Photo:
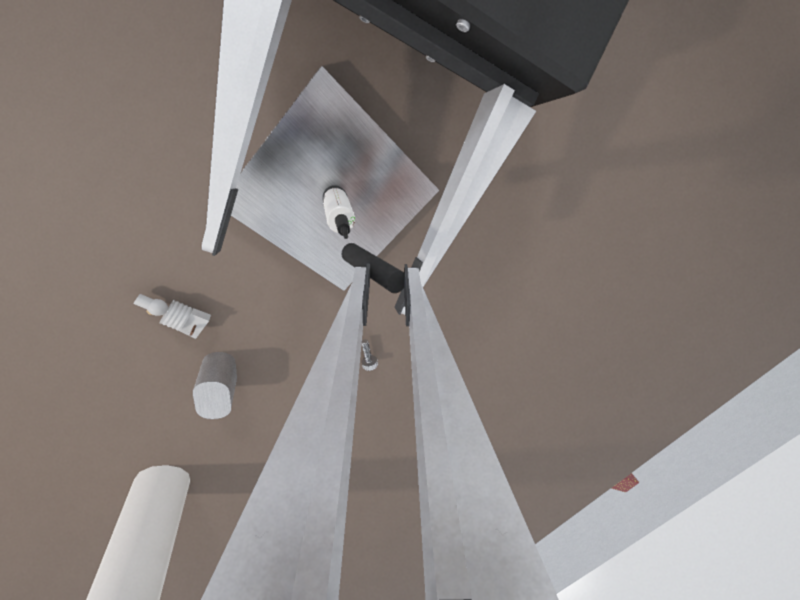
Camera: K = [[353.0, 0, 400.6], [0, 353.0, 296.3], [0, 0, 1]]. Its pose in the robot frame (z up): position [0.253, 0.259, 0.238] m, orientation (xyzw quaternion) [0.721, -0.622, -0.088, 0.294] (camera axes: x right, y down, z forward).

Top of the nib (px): (346, 237)
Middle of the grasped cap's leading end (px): (350, 252)
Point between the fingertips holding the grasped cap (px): (386, 273)
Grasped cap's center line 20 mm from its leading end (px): (370, 265)
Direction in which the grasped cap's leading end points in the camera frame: [-0.58, -0.39, 0.72]
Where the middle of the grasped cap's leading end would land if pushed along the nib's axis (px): (349, 249)
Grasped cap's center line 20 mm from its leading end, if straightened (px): (355, 271)
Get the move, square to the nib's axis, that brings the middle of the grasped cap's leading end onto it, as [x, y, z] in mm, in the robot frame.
[6.7, 2.6, 0.0]
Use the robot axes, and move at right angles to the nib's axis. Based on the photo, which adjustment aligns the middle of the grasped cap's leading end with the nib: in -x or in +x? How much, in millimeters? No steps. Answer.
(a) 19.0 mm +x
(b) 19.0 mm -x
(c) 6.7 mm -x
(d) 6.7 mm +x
d
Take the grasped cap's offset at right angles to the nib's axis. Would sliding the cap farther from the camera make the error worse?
Yes
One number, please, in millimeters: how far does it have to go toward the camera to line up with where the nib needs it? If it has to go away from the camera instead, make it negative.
+7.2 mm
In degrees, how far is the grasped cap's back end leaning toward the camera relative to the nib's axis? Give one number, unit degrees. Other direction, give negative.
0
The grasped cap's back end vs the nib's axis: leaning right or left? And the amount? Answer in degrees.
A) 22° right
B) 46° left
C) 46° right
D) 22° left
A
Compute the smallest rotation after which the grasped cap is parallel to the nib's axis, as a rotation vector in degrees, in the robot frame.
[-20, -9, 0]
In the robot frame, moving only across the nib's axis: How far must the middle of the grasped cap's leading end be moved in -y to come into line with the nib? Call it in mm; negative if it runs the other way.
-2.6
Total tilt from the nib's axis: 22°
